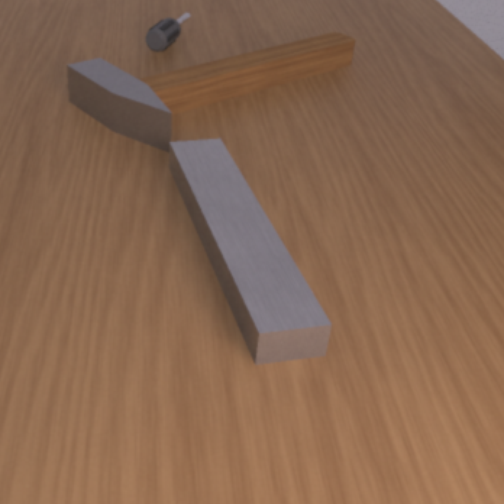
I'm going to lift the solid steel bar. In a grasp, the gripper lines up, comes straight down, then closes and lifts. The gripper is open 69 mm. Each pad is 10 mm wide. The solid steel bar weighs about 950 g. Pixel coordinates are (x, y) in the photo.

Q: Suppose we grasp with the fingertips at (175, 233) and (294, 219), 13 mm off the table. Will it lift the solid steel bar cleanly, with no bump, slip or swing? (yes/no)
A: yes
